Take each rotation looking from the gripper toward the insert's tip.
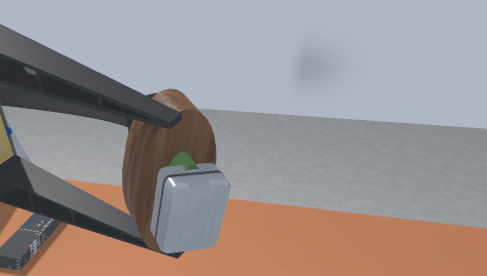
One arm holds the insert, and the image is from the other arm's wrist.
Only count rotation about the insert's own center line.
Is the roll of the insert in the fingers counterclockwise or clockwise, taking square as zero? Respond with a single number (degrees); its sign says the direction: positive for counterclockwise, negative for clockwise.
12.0
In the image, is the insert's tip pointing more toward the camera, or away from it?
toward
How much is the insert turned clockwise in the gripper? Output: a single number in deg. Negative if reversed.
-12.0
